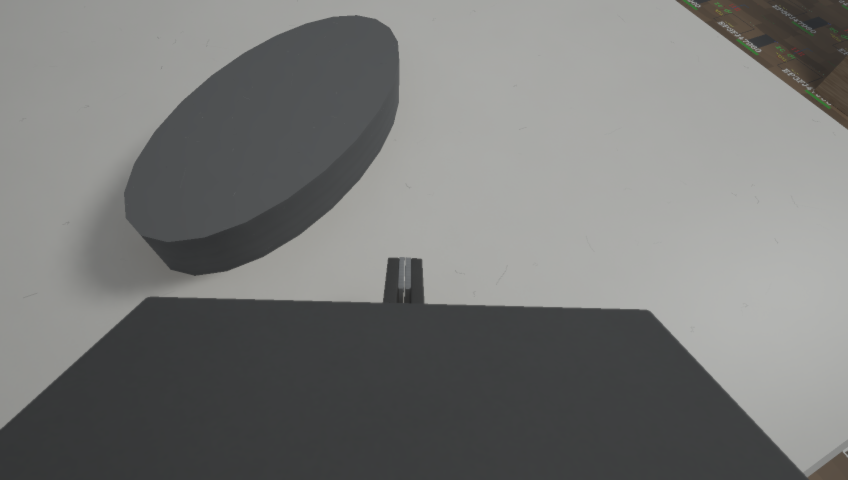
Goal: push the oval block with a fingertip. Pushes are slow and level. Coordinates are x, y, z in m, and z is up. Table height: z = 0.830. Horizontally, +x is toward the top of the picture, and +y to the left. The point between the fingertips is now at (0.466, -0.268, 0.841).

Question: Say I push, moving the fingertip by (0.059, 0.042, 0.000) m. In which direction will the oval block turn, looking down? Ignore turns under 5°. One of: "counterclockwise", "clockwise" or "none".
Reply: none
